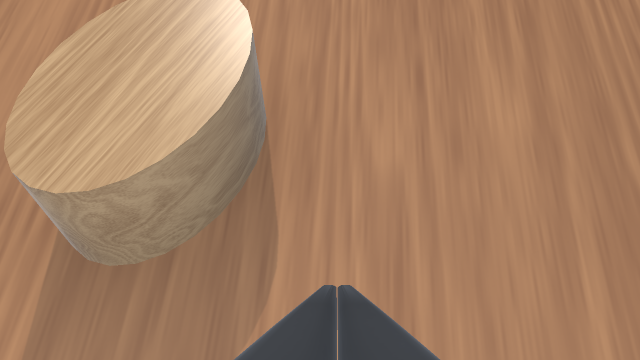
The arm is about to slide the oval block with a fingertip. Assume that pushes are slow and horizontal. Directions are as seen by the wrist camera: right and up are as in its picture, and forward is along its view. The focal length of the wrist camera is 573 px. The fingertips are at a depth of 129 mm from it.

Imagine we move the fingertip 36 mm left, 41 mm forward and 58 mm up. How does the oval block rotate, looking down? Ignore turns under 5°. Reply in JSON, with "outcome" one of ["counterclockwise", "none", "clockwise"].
{"outcome": "counterclockwise"}
